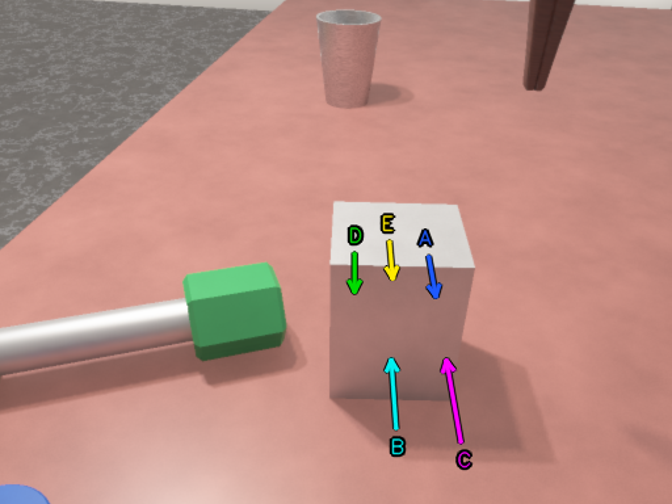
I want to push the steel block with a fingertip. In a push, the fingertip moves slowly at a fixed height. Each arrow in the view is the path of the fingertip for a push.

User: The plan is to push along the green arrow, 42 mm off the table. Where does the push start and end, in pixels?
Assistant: From (354, 253) to (354, 291)

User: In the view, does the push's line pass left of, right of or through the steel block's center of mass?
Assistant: Left of it

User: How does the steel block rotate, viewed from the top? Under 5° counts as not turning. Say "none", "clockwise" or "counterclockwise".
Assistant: counterclockwise
